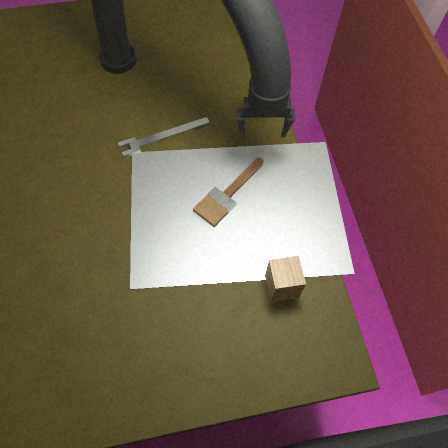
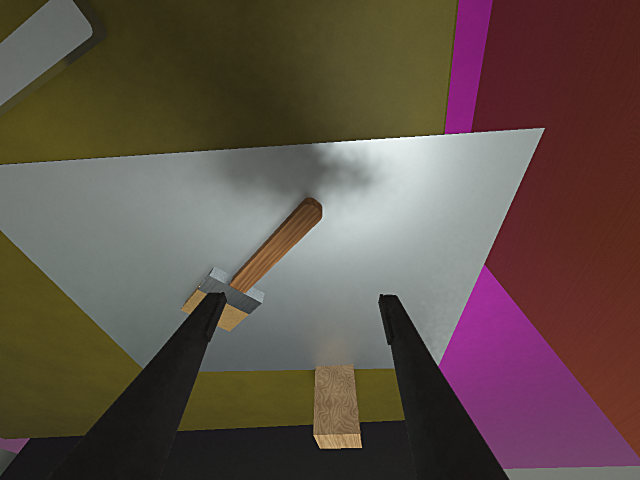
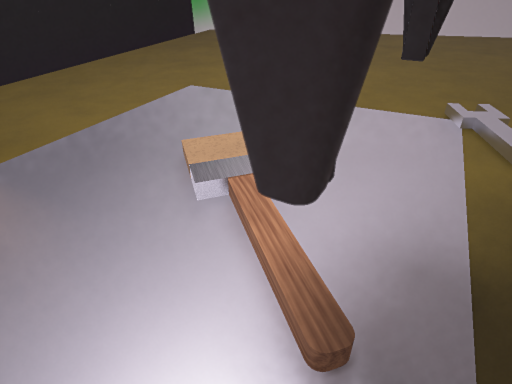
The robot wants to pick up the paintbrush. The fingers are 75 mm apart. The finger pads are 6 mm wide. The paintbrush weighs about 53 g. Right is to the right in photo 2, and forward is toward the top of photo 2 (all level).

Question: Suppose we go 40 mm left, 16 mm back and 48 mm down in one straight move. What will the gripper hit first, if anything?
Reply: Nothing
